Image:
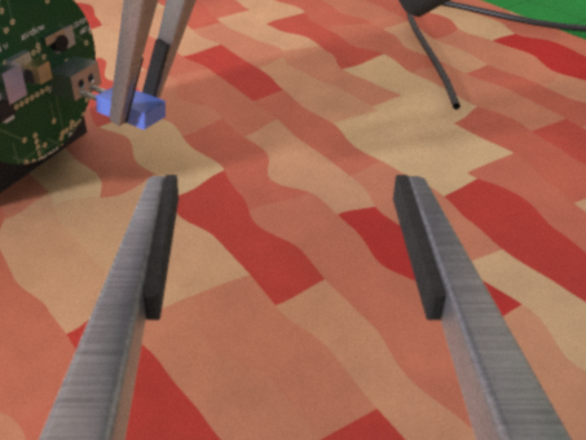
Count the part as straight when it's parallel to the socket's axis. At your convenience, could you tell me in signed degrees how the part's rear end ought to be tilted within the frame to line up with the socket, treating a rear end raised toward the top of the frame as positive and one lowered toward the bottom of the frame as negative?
+5°
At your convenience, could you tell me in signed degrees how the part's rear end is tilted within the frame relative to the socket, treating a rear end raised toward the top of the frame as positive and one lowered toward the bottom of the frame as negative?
-5°
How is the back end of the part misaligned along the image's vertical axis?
Tilted down
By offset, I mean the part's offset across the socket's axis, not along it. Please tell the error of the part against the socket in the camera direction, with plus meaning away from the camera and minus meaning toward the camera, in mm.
-3.7 mm
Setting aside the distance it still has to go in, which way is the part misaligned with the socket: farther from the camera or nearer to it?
Nearer
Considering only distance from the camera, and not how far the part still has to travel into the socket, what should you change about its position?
Move it farther from the camera
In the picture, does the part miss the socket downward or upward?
It misses downward in the picture.
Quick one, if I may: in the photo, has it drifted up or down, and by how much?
Down, 3.0 mm
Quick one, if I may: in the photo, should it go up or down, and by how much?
Up, 3.0 mm
